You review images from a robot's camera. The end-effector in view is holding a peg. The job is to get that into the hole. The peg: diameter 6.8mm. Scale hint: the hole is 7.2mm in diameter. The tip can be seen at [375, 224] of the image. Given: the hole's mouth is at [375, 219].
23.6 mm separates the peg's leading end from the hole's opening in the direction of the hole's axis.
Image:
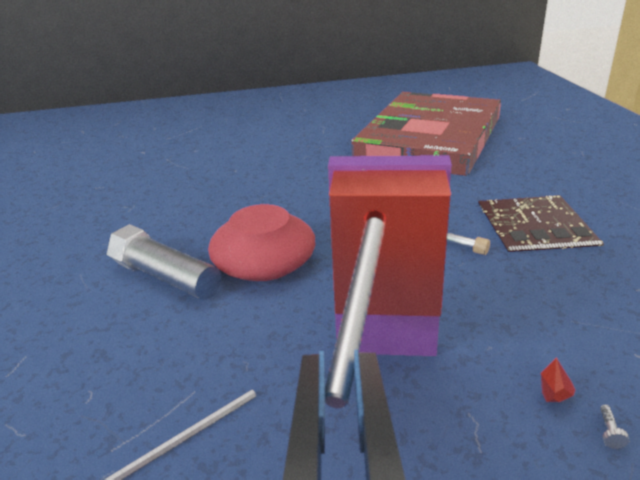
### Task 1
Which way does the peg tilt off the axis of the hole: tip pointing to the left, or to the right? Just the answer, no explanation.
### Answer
Right
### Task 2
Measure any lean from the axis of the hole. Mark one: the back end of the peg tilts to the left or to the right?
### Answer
left
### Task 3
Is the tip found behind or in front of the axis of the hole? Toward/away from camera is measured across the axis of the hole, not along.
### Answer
In front
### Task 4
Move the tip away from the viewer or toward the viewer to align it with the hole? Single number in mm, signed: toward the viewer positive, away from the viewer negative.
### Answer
-11.3
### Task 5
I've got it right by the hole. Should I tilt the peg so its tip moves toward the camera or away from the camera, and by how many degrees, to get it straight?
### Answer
Tip away from the camera, 9°
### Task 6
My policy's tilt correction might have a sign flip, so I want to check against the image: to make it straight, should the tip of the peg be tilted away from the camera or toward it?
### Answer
The tip should be tilted away from the camera.
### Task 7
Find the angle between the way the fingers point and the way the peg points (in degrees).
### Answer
20
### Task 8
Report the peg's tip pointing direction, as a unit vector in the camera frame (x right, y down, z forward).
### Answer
[0.21, -0.65, 0.73]
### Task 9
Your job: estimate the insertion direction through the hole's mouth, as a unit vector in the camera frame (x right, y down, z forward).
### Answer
[0.10, -0.53, 0.85]
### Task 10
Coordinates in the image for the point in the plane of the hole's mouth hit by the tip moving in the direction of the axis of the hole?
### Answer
[376, 194]
